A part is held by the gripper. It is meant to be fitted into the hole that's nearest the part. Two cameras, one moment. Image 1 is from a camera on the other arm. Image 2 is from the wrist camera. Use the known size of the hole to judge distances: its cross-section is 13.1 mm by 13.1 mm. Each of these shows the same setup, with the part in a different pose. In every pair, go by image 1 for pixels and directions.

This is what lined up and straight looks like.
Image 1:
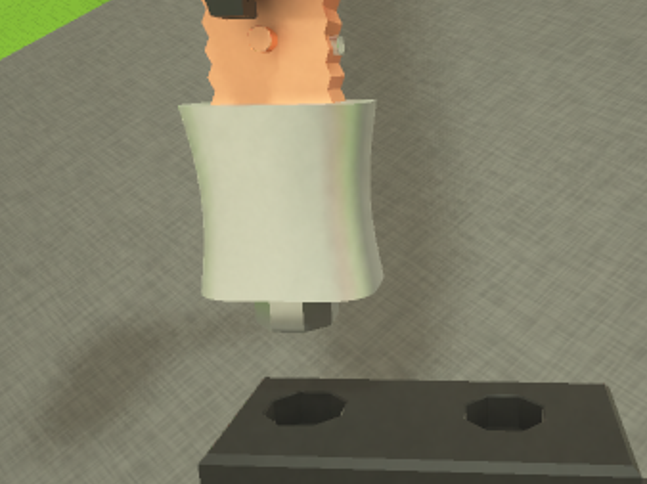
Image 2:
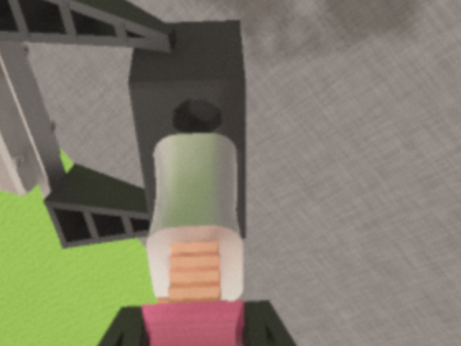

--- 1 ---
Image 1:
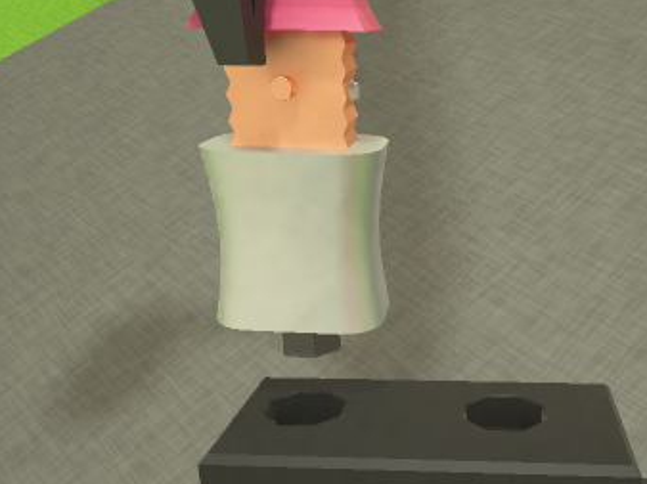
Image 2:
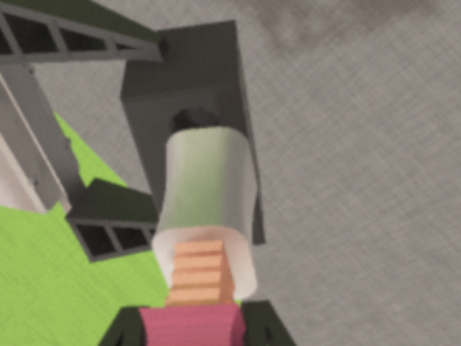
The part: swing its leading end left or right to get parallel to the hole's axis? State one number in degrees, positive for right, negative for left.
1
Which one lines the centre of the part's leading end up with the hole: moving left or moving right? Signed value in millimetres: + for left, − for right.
1.3
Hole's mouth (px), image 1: x=305, y=407

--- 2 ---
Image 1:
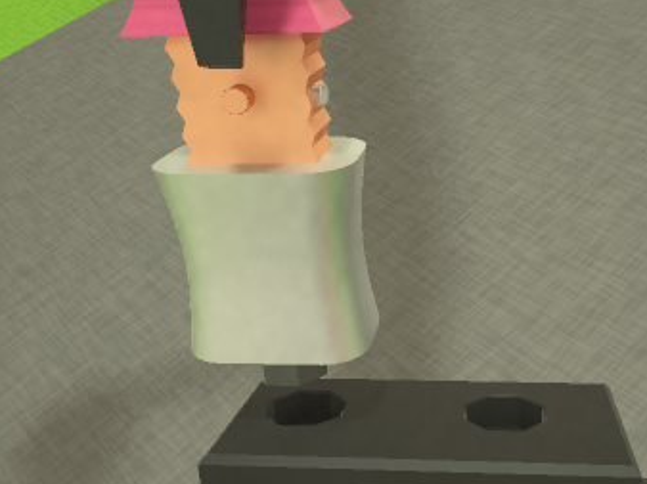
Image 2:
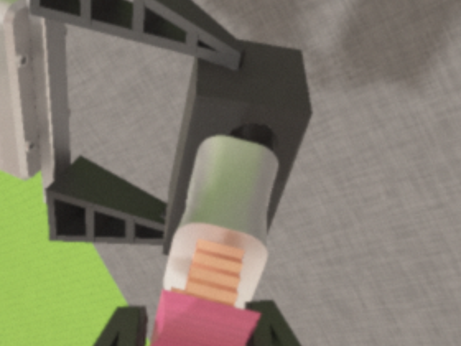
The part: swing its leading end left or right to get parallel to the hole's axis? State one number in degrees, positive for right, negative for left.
-3
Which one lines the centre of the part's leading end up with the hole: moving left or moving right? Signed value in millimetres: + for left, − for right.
-1.5
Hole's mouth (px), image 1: x=305, y=407

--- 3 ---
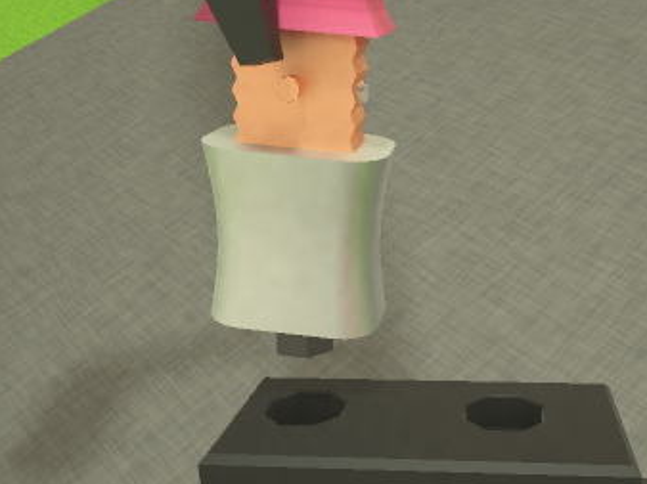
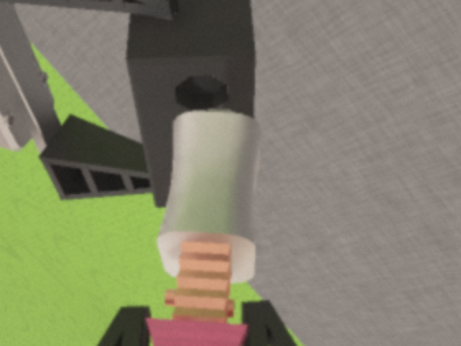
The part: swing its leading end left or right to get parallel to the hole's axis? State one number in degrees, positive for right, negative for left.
4
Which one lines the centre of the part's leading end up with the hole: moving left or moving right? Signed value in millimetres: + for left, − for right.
0.2
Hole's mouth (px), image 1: x=305, y=407

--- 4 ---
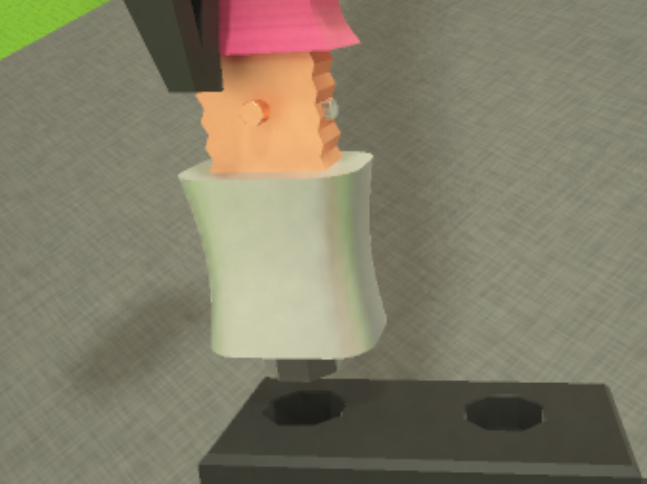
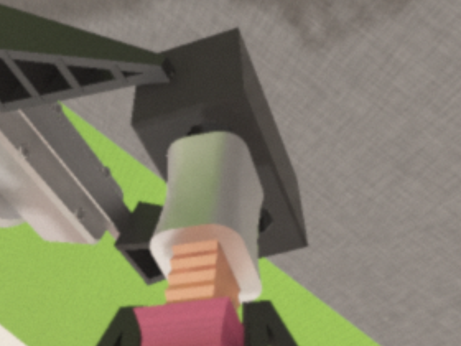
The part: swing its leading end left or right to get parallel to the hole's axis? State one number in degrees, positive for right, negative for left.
-3
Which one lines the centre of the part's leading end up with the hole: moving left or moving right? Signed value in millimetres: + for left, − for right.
0.6
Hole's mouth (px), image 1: x=305, y=407

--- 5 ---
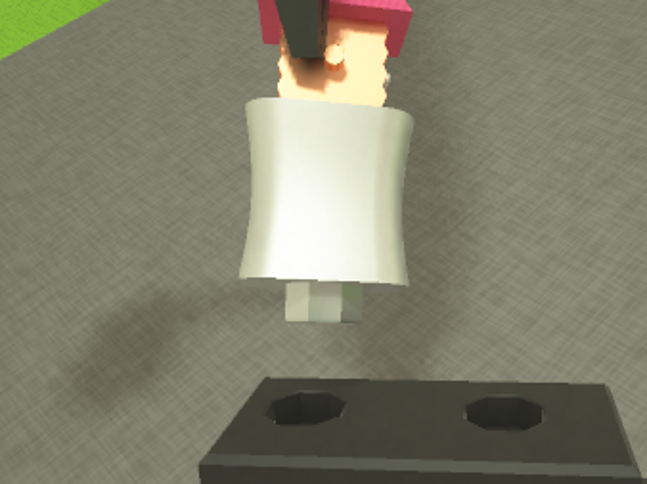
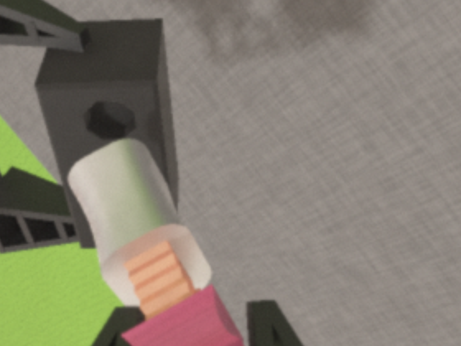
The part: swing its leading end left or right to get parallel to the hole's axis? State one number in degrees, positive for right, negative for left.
6
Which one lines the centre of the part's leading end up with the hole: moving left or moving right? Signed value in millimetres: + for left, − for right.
4.0
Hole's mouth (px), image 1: x=305, y=407
